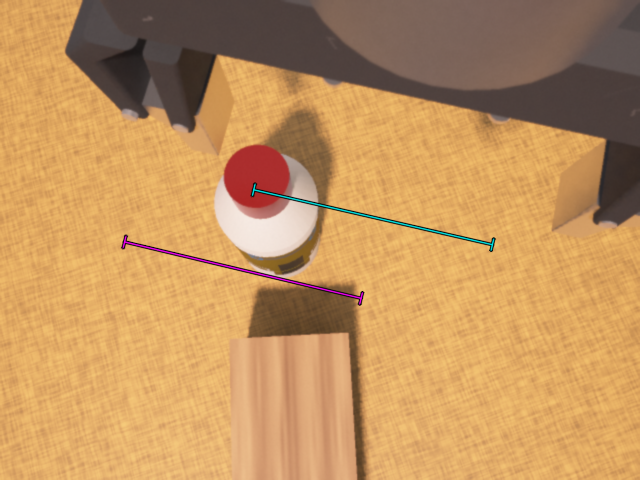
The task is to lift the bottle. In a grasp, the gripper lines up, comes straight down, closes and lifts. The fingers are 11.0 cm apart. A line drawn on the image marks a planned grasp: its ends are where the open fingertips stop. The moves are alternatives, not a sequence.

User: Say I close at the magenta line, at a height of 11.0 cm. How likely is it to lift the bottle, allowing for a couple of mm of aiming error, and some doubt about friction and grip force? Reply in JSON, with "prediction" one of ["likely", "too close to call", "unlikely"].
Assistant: {"prediction": "unlikely"}

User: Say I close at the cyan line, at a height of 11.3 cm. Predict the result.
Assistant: A finger hits the bottle on the way in.
